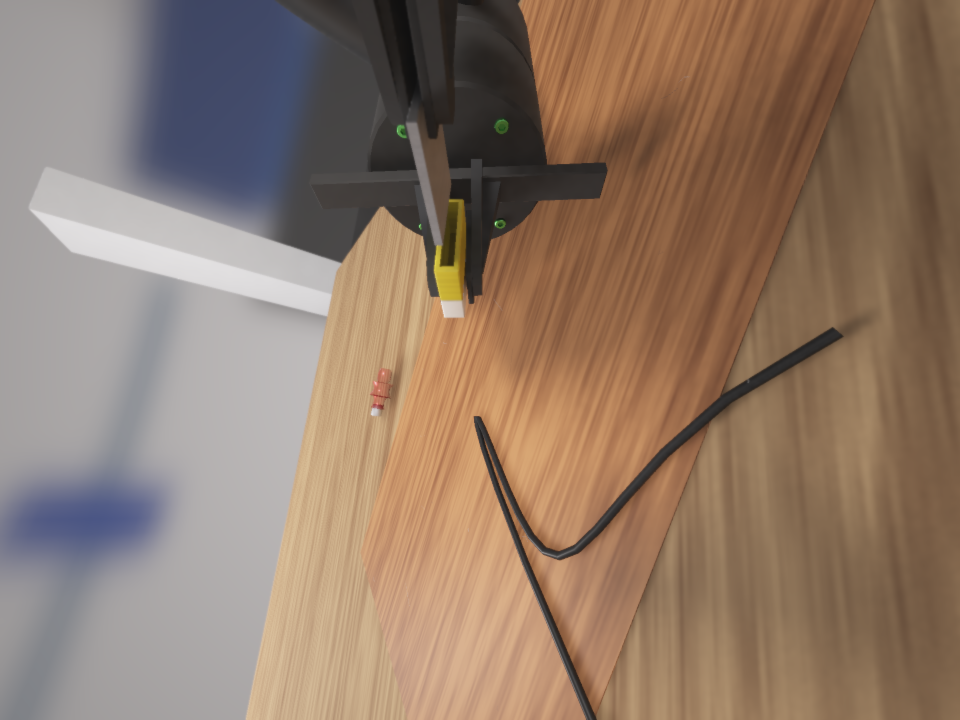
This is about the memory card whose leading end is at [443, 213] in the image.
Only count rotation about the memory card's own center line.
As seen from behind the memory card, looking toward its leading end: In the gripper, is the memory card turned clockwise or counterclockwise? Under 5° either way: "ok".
ok
